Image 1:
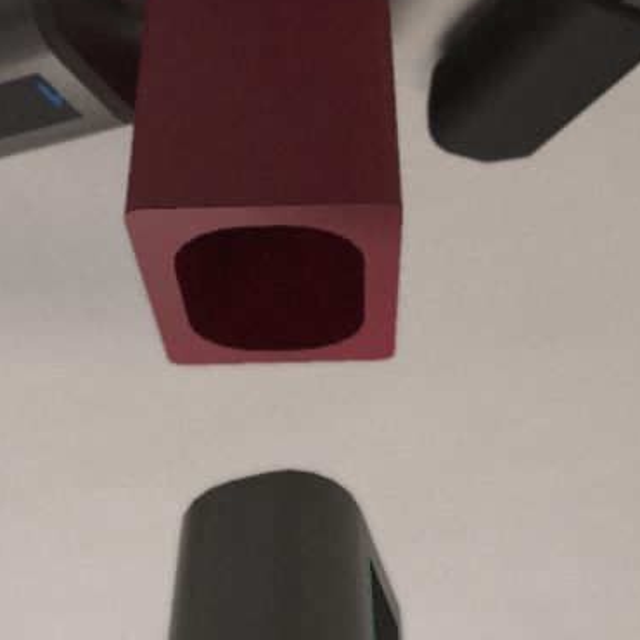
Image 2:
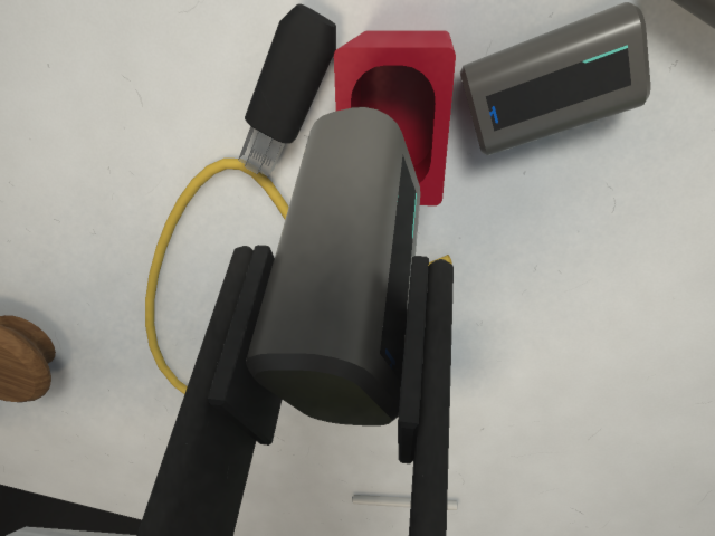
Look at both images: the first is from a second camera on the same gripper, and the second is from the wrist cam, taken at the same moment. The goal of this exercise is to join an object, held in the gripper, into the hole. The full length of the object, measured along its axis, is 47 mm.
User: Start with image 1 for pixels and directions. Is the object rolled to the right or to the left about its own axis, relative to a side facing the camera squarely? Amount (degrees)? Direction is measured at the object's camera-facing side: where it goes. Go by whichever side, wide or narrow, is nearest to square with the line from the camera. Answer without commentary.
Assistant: Left, 17.9°
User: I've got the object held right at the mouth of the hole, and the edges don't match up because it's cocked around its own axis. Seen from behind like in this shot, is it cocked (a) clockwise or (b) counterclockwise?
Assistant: b
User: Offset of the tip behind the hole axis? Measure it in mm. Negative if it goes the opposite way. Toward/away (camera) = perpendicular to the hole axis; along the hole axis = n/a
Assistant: 2
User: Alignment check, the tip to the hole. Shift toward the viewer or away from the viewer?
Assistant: Toward
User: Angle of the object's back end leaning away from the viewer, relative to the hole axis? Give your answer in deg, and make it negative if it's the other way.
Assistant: -25.6
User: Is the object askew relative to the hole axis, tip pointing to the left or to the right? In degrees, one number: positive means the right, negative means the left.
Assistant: 0.7
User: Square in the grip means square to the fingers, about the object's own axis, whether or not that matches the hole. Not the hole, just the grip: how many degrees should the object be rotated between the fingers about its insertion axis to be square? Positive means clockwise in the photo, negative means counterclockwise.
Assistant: 15.0°
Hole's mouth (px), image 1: x=273, y=294
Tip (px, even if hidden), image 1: x=294, y=564
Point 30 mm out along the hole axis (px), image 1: x=269, y=589
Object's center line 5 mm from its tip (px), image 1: x=293, y=609
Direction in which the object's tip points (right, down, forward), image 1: [-0.02, -0.43, 0.90]
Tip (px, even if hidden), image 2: x=368, y=162
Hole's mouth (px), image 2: x=391, y=132
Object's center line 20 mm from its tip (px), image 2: x=354, y=246
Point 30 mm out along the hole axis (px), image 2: x=378, y=176
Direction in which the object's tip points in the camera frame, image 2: [0.14, -0.84, 0.53]
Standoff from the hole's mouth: 27 mm
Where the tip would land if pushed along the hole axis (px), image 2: x=382, y=125
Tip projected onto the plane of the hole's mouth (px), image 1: x=294, y=300
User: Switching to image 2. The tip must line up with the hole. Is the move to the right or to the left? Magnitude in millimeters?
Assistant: Right, 3 mm
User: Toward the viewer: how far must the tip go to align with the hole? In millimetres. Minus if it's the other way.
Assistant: -1
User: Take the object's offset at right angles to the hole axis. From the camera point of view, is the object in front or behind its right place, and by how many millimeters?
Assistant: In front, 1 mm
